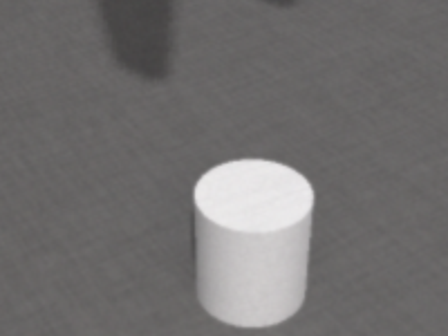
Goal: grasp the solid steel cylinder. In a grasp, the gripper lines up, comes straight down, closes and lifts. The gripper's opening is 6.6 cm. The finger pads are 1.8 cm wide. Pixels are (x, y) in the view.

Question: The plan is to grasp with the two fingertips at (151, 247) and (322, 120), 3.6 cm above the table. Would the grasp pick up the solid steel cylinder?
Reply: No
